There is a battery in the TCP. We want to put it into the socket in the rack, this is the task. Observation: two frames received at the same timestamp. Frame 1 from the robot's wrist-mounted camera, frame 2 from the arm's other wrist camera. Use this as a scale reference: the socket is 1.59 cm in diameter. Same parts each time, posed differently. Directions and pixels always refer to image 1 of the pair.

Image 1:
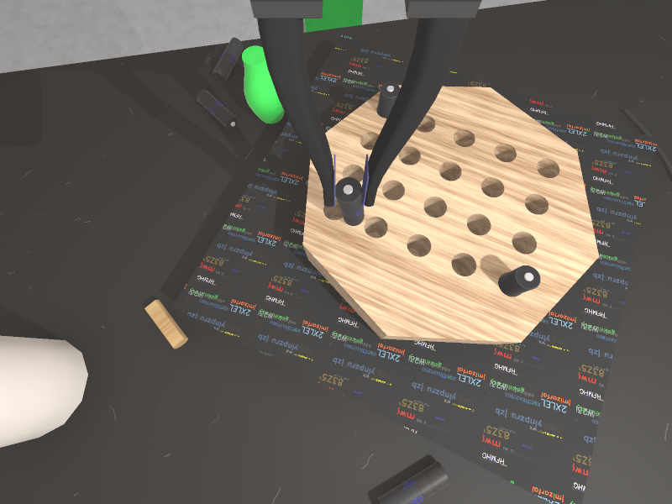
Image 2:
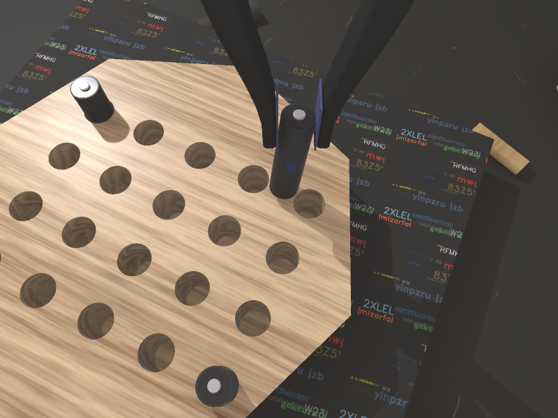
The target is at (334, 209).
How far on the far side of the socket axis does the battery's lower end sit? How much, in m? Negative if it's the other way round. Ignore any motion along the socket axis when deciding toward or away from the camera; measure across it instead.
-0.0065

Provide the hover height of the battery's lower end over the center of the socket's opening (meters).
0.0043 m

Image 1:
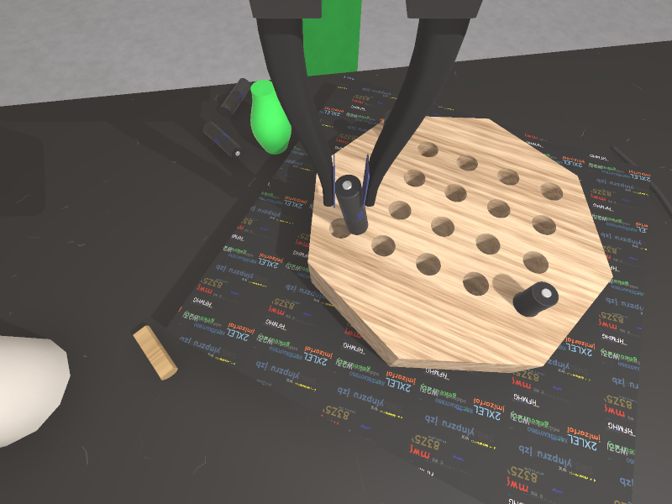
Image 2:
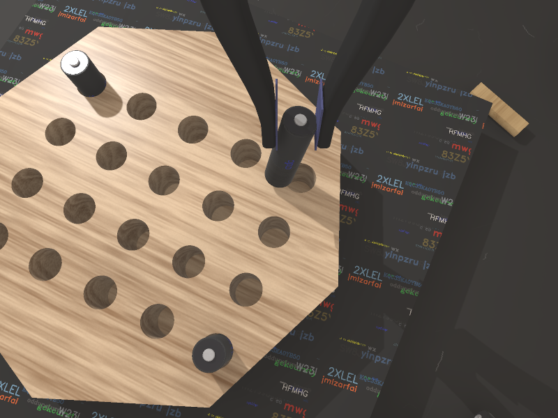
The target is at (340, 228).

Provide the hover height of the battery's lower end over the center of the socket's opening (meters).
0.0040 m

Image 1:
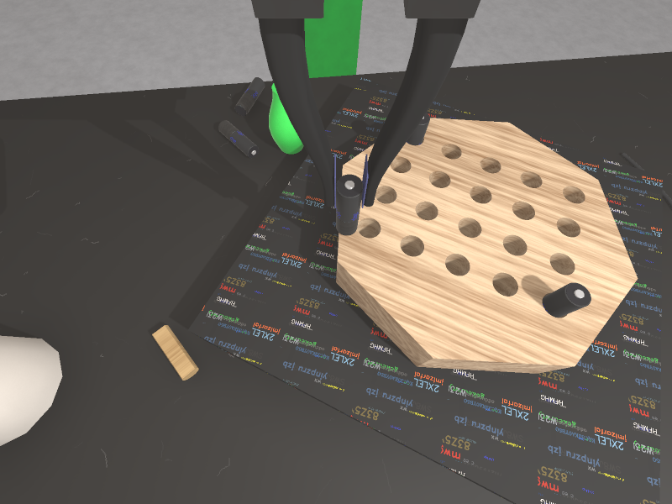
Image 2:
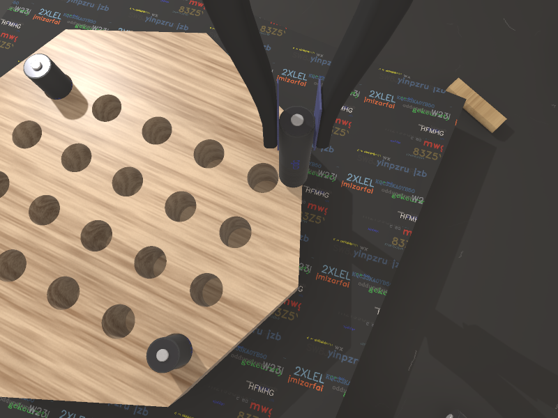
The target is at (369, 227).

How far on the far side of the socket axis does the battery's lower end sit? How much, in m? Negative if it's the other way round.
-0.0032

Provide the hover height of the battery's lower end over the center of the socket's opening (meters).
0.0028 m

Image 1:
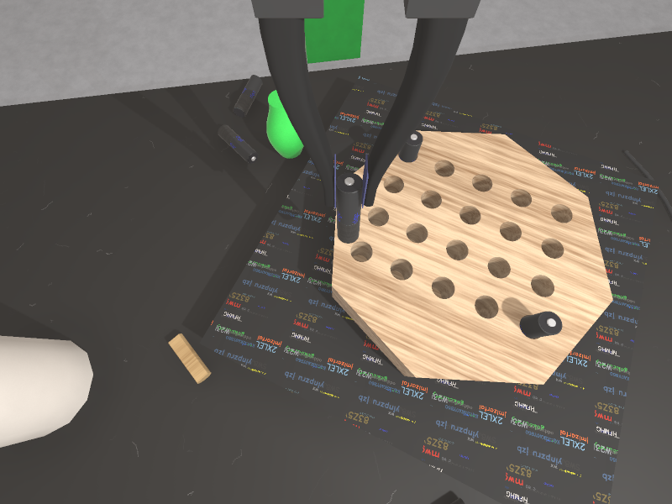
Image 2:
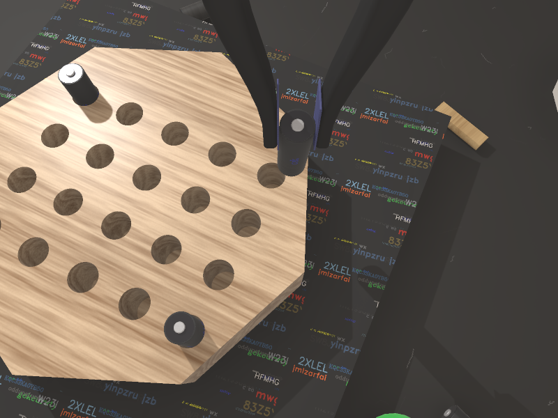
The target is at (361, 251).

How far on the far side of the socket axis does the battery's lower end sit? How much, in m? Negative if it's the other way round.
0.0019

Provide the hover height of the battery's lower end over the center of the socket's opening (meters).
0.0227 m

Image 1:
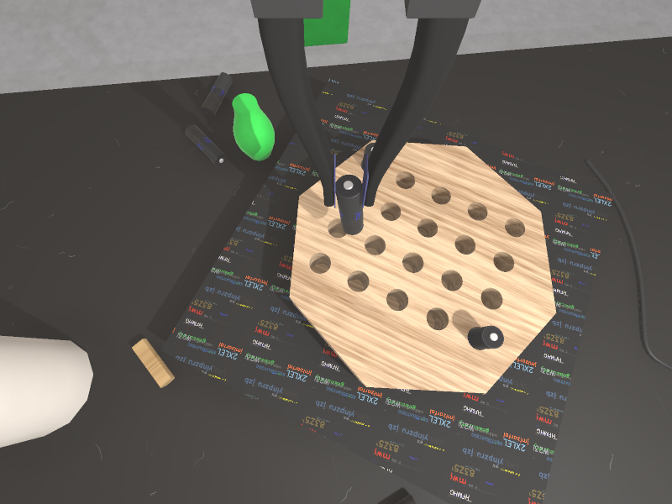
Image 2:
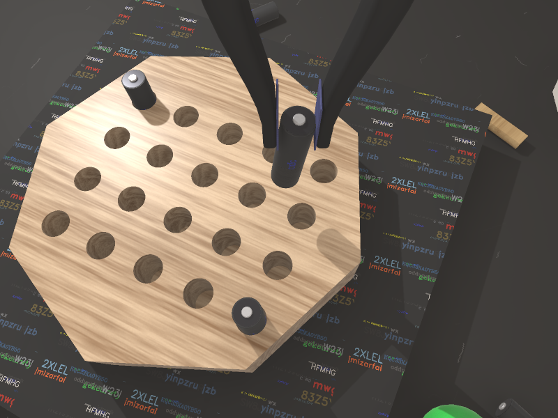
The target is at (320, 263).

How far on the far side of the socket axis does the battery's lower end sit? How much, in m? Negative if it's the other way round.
0.0202

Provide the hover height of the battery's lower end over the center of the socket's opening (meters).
0.0299 m
